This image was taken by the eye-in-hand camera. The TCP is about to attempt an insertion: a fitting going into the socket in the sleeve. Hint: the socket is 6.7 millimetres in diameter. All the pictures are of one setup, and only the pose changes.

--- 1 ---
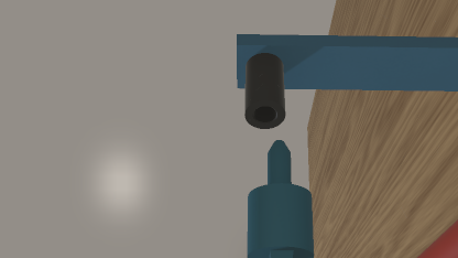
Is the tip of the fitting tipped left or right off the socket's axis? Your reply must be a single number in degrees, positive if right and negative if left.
1
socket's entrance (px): (265, 115)
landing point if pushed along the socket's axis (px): (278, 112)
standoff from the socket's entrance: 12 mm

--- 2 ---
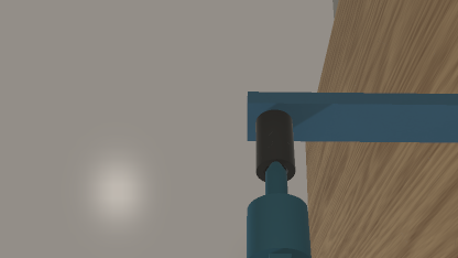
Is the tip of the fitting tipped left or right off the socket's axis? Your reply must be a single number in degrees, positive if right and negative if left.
0
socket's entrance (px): (275, 171)
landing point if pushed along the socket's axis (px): (275, 164)
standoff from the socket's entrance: 0 mm

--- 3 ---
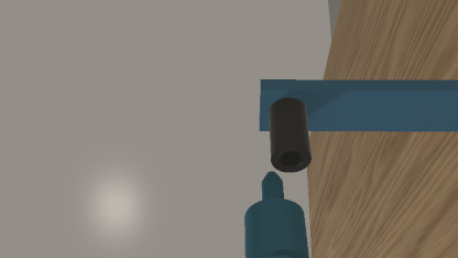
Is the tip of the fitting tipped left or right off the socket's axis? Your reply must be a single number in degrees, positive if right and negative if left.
-1
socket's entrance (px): (291, 159)
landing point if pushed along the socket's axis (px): (271, 172)
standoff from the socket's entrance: 1 mm

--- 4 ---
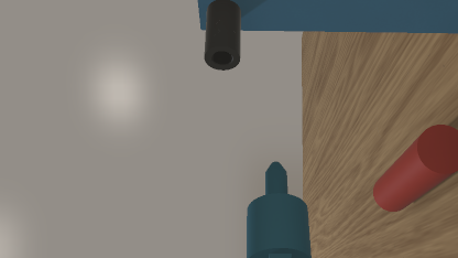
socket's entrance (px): (222, 58)
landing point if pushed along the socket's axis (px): (274, 55)
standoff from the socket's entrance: 41 mm
